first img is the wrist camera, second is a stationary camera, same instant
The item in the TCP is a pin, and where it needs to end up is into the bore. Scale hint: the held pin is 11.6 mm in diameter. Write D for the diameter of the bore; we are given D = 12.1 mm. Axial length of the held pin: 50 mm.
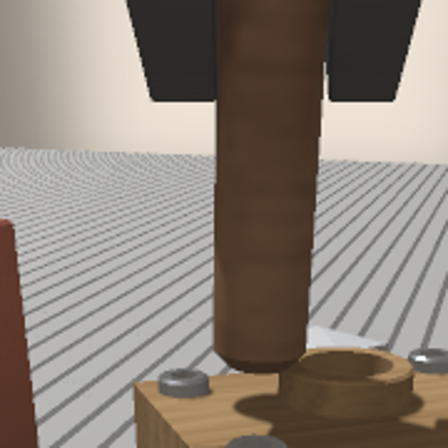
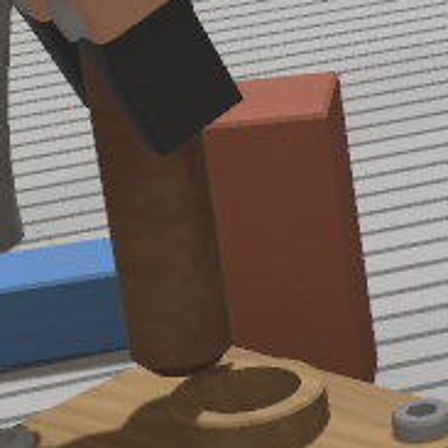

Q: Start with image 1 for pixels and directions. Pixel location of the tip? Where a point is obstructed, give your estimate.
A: [258, 365]
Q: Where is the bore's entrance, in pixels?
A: [346, 363]
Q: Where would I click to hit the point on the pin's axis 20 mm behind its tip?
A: [265, 187]
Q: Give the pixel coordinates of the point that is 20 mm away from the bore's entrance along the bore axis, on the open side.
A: [358, 188]
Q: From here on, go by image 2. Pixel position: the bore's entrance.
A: [245, 389]
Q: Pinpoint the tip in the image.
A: [184, 362]
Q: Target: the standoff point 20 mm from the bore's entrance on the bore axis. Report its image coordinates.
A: [218, 217]
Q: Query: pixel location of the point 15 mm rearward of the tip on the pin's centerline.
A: [164, 238]
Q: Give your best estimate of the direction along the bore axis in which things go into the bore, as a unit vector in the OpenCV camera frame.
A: [0.11, 0.94, 0.32]
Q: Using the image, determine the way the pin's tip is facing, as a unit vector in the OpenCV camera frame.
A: [0.10, 0.94, 0.34]
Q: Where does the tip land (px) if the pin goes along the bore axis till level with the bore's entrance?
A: [185, 364]
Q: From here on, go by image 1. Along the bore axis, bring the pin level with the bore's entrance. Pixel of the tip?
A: [258, 367]
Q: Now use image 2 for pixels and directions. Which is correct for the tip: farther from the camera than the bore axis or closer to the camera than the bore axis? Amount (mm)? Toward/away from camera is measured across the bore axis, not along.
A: 10 mm farther
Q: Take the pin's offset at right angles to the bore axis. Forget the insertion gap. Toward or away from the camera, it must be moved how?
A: Toward the camera
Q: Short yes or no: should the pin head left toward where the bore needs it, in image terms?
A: No
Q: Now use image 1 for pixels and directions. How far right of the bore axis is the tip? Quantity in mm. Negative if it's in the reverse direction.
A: -11
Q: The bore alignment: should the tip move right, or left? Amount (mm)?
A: 11 mm right
